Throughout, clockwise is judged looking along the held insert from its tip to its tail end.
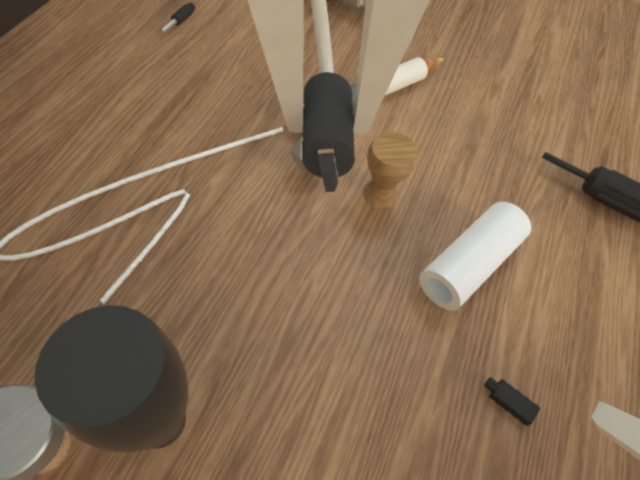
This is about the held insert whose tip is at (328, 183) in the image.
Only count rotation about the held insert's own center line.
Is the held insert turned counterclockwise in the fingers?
yes
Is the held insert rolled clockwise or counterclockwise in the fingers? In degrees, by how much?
counterclockwise, 10 degrees
